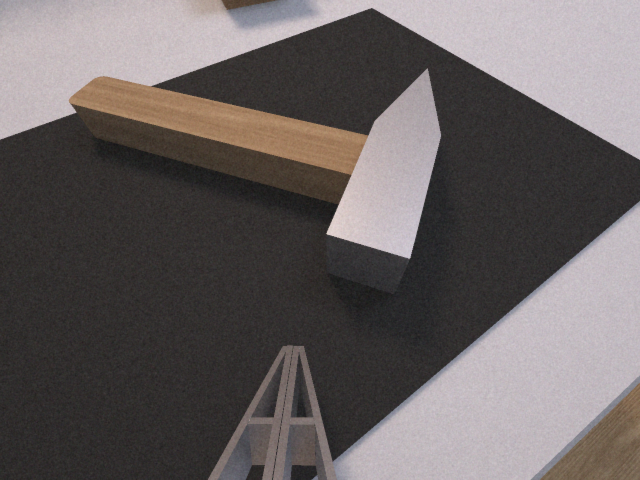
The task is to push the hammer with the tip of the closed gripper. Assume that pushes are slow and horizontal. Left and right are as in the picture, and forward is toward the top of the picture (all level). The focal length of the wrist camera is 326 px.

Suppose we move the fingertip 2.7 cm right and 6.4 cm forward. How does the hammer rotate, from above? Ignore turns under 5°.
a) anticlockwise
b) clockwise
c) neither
c
